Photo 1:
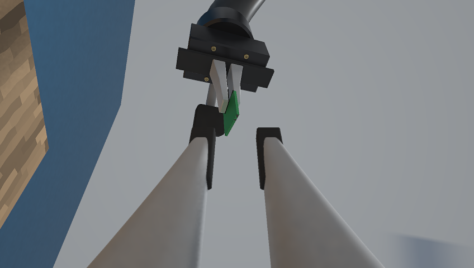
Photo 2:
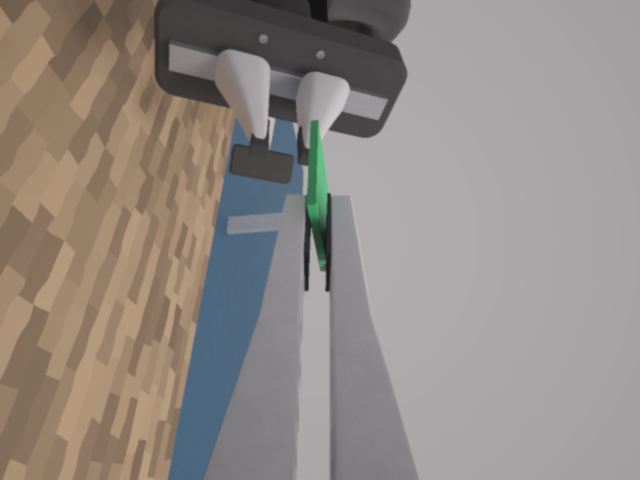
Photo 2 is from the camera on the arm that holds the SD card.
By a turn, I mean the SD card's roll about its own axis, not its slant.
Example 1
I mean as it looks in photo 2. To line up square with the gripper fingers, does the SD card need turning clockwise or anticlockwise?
Clockwise

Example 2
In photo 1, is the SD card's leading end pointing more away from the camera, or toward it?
Toward
